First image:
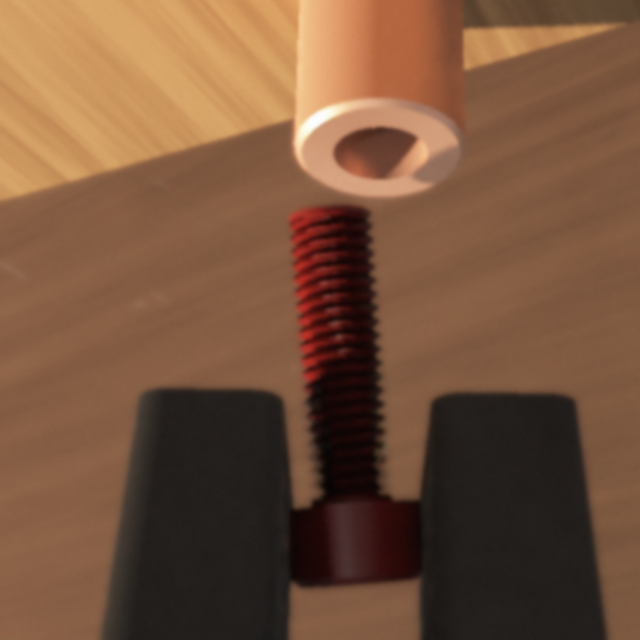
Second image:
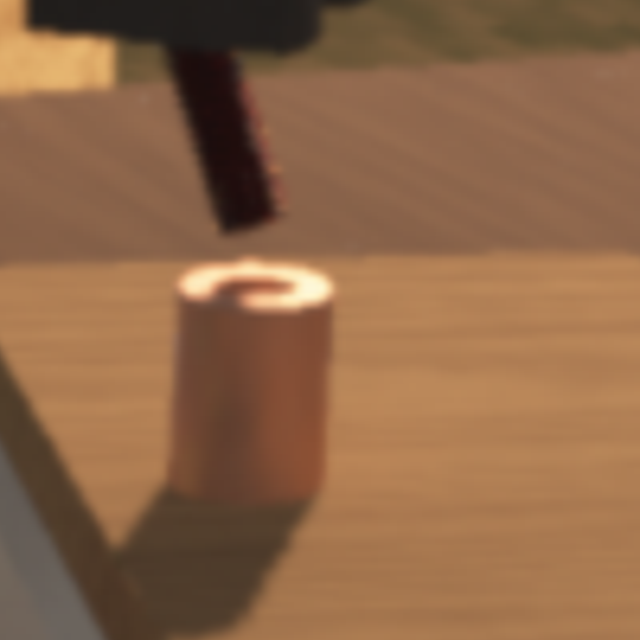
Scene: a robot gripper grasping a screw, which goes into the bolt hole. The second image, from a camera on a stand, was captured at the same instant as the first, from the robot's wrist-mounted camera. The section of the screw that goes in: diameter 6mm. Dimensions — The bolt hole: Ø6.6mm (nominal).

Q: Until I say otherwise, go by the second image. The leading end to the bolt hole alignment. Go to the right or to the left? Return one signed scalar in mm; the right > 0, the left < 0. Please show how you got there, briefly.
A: Leading end at (253, 221), bolt hole at (256, 285)
Gap along the axis ≈ 4.0 mm
Pushed straight in, it lands at (250, 273)
Its miss has a component of 6.6 px to the left
Scale that way ≈ 13.21 px/mm
Offset = 6.6 / 13.21 = 0.5 mm
Answer: 0.5
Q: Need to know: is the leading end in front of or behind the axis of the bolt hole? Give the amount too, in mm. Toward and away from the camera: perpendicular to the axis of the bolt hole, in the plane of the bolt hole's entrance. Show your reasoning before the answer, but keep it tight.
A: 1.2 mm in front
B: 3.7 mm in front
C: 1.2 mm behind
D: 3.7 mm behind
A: The second image: leading end at (253, 221), bolt hole at (256, 285)
The first image: leading end at (330, 213), bolt hole at (380, 154)
Let g be the gap along the axis, d the offset away from the second image's camera, and s the offset to the right in the second image
s ≈ -0.5 mm
In the second image it looks 4.9 mm out along the axis: 0.97 g + 0.26 d = 4.9
In the first image it looks -3.5 mm across the axis (right is positive): -0.98 d - 0.22 s = -3.5
Solving: g = 4.1 mm, d = 3.7 mm
Answer: D
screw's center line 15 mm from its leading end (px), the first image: (346, 427)
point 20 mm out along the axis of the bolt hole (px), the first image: (378, 415)
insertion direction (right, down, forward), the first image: [0.02, -0.92, 0.39]
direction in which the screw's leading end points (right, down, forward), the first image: [-0.08, -0.99, 0.07]
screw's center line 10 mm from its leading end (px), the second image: (215, 99)
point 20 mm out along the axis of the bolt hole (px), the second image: (269, 27)
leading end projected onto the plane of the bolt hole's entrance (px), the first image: (331, 164)
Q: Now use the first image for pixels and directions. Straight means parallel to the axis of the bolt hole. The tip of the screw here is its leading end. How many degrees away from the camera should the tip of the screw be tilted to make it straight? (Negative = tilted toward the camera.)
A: 19°
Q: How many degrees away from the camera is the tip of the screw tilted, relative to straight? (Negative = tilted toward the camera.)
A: -19°
